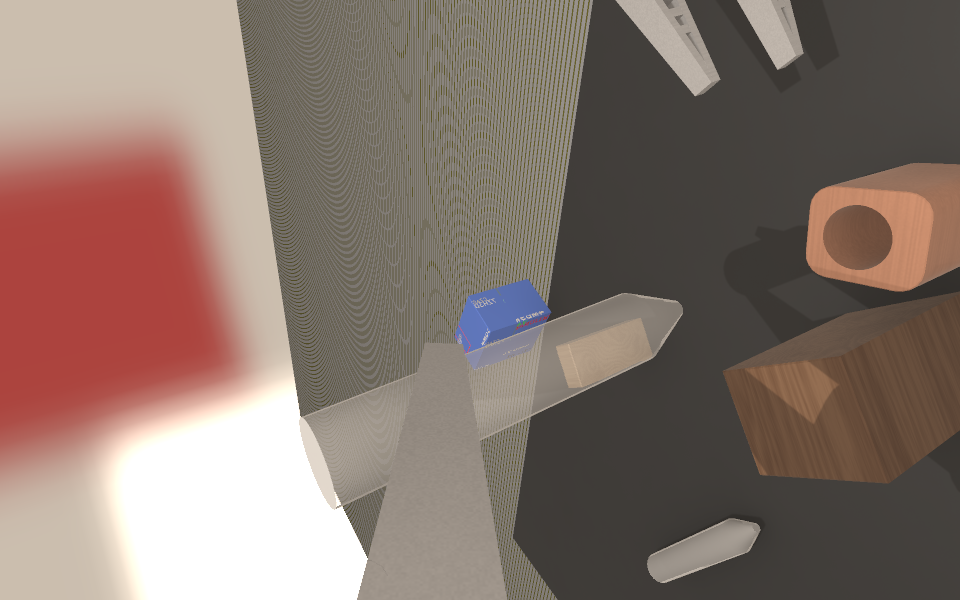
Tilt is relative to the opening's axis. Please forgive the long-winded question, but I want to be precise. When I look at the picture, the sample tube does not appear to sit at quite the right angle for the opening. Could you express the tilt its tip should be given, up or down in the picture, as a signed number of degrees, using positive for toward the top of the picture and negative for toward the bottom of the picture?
-2°
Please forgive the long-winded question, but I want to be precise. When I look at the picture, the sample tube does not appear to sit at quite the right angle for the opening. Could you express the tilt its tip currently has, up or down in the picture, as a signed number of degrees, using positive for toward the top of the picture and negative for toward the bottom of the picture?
+2°
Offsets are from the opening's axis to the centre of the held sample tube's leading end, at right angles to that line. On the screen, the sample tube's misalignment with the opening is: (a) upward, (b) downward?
(b) downward
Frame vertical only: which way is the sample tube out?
Toward the bottom
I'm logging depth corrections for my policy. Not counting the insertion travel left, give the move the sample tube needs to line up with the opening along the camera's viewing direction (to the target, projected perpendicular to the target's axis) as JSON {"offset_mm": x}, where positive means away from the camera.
{"offset_mm": -10.6}
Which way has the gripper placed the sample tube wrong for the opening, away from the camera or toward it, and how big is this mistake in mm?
Away from the camera, 10.6 mm.
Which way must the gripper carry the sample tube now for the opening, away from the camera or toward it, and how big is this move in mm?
Toward the camera, 10.6 mm.
